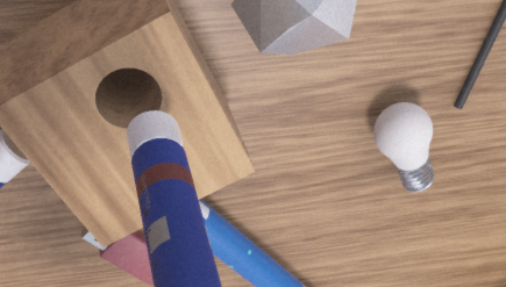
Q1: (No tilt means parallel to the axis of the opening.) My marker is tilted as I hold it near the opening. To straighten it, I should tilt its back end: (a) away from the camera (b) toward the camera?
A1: b
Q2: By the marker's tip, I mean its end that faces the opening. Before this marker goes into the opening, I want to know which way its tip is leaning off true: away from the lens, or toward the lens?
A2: Toward the lens
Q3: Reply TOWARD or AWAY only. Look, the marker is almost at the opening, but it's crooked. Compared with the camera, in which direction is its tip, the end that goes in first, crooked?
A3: TOWARD
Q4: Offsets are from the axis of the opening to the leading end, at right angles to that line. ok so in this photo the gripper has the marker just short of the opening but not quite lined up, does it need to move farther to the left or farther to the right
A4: farther to the left
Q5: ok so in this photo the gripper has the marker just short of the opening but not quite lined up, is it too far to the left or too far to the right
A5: too far to the right
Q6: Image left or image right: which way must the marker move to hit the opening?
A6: Image left
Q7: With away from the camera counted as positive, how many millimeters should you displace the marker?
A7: -6 mm
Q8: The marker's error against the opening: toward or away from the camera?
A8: Away
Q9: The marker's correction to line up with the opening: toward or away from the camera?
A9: Toward
